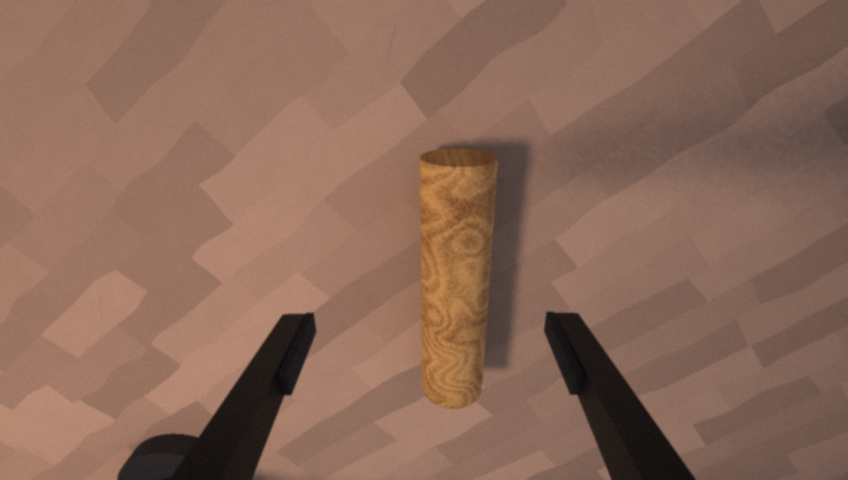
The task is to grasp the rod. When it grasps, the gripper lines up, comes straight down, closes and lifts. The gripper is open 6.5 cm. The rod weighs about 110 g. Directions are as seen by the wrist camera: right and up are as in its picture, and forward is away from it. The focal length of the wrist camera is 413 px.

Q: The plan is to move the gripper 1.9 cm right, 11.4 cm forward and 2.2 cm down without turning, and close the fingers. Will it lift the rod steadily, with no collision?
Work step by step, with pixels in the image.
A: Open fingertips: [403, 321] and [519, 320]
Their height above the table: 3.5 cm
Way in: clear.
The fingers overlap it by 0.4 cm from their tips.
They meet a corner or a slope.
That's too steep for friction to hold.
Answer: No.
